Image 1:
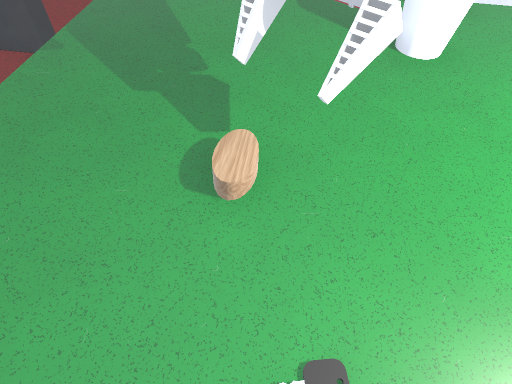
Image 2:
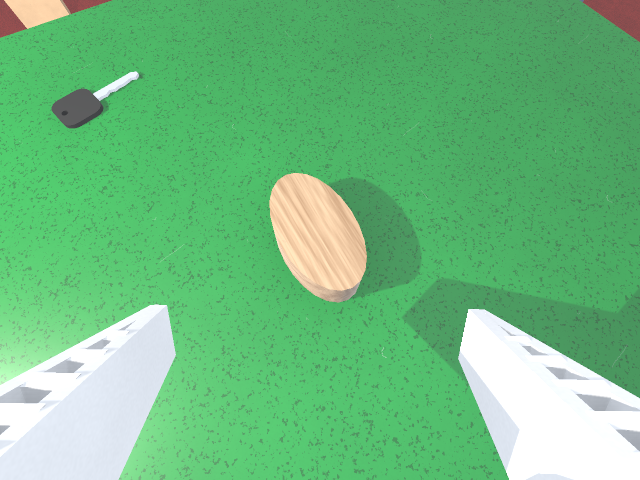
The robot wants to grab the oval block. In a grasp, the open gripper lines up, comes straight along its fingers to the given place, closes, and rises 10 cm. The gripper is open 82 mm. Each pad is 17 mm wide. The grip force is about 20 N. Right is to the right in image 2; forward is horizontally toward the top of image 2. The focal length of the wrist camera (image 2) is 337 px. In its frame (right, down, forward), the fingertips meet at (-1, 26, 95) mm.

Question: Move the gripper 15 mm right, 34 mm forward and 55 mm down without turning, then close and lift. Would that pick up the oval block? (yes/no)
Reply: no
